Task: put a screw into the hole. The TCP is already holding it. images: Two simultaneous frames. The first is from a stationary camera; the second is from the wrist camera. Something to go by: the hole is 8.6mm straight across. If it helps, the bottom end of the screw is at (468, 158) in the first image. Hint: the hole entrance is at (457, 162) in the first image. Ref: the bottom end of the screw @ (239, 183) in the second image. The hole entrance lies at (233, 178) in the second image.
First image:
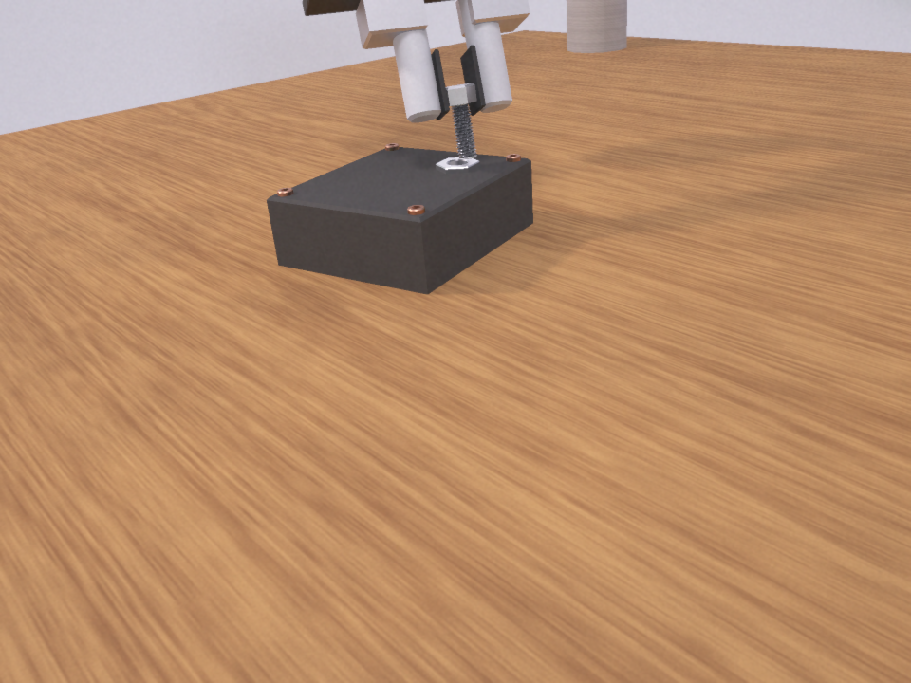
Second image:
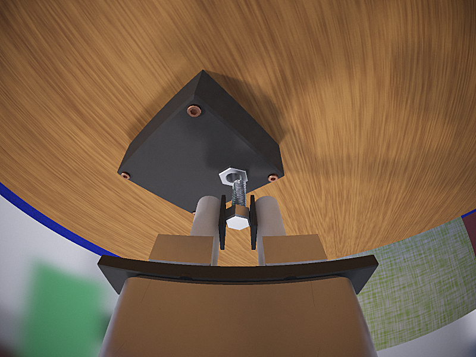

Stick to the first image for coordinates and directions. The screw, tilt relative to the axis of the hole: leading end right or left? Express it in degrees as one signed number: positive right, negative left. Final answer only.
5

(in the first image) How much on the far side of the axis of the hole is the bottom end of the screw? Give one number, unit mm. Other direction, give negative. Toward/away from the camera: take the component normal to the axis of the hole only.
-2.0

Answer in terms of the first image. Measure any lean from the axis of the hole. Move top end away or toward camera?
toward

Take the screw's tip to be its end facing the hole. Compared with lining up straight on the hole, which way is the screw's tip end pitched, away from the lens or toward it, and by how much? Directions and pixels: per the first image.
Toward the lens, 8°

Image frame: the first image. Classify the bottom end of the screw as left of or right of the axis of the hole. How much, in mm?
4.4 mm right

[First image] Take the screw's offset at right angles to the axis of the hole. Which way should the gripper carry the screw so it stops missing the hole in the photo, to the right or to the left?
It should carry it to the left.
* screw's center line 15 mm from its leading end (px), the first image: (462, 120)
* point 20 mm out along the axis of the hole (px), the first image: (453, 113)
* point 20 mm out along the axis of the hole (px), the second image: (233, 207)
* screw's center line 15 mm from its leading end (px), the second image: (238, 203)
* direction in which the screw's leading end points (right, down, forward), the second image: [0.04, -0.68, 0.73]
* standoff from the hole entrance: 1.9 mm
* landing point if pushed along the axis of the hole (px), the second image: (239, 181)
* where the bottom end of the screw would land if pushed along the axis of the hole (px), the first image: (468, 162)

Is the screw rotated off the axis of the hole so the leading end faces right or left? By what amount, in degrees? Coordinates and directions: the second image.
2 degrees right

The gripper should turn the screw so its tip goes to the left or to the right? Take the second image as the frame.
So the tip goes to the left.
